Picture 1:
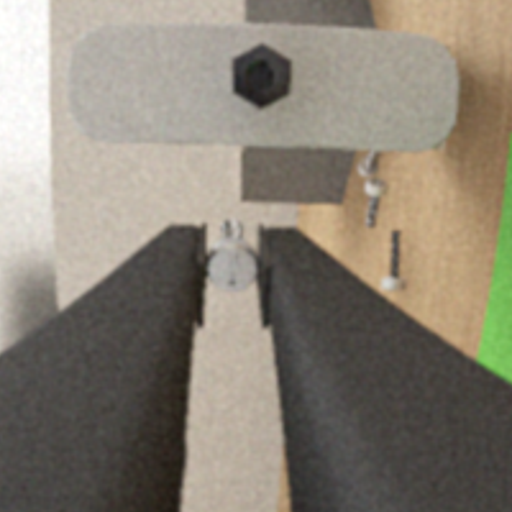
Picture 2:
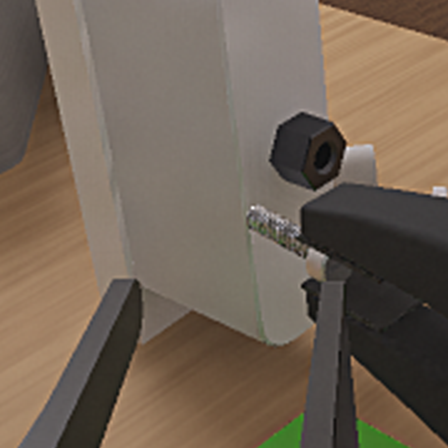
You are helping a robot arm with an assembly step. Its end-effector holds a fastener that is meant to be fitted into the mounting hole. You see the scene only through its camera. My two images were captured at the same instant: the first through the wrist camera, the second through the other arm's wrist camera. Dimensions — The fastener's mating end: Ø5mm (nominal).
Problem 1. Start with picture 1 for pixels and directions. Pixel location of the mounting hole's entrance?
(261, 76)

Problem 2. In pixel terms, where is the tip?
(231, 228)

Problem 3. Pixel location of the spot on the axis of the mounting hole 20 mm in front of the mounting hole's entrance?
(264, 72)

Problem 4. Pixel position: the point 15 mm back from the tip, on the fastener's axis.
(232, 253)

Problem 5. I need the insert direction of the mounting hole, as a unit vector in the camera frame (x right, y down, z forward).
[0.02, -0.22, 0.98]

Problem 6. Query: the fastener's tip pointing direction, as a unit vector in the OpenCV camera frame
[-0.01, -0.32, 0.95]

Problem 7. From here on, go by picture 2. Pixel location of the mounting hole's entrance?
(325, 157)

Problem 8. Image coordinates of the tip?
(254, 216)

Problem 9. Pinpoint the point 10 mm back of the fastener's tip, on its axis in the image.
(290, 236)

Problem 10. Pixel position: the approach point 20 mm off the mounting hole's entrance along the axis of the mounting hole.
(399, 182)

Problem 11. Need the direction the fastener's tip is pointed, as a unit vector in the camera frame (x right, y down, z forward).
[-0.73, -0.36, 0.58]

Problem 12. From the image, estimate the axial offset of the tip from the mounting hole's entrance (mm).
10.4 mm

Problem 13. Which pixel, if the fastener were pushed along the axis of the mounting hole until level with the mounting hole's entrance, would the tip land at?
(215, 201)

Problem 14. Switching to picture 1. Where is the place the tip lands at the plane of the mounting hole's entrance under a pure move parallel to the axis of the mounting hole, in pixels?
(232, 219)

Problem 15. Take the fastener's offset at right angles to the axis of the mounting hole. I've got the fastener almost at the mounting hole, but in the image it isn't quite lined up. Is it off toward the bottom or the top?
bottom

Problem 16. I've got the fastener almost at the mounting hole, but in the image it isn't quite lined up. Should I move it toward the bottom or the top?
top

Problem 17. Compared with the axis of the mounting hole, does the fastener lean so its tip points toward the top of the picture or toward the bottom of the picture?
Up
